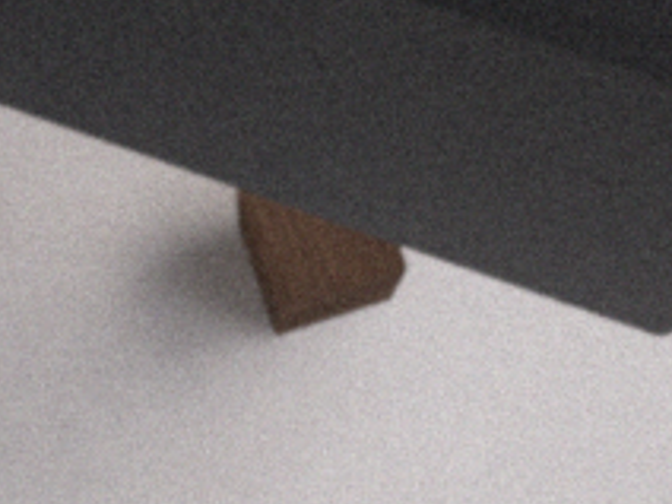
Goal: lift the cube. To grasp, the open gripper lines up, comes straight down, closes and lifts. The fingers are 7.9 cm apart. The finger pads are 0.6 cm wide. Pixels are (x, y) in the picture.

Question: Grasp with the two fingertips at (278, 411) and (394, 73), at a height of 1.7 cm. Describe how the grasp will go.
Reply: It's held firmly, and lifts cleanly.
